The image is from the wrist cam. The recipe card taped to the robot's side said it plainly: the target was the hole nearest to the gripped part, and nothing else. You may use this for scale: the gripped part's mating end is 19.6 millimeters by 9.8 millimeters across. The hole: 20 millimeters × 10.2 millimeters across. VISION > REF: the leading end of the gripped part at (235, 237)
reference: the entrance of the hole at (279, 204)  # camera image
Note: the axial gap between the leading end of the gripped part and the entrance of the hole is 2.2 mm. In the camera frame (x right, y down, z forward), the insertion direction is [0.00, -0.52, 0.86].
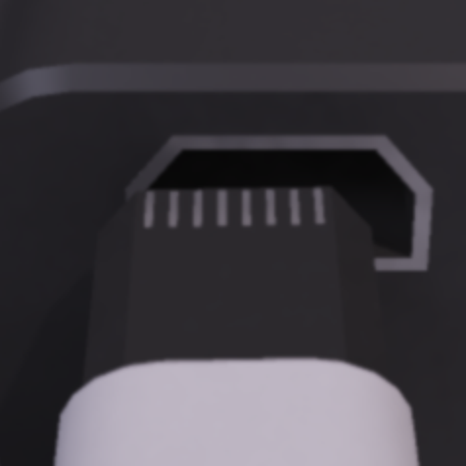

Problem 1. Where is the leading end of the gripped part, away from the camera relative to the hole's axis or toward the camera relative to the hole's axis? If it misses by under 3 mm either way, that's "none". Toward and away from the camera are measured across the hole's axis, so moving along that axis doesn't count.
none
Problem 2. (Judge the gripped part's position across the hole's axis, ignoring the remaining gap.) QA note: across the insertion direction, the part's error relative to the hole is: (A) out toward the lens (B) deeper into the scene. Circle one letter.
B
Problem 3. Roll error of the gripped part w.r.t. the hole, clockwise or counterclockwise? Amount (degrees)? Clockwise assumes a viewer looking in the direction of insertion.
0.0°
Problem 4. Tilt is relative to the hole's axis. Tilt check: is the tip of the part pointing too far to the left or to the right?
left
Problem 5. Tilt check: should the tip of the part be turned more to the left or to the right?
right
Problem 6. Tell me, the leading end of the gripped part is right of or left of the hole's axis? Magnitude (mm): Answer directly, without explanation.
left, 3 mm
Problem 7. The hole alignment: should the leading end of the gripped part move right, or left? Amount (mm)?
right, 3 mm
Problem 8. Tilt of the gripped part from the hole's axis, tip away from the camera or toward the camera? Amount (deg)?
toward, 3.3°
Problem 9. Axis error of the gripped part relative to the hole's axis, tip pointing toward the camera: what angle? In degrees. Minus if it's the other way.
3.3
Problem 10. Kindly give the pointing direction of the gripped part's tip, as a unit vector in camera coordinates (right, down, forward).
[-0.03, -0.57, 0.82]
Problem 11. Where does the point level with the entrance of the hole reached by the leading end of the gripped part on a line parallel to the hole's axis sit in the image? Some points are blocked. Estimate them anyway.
(235, 218)
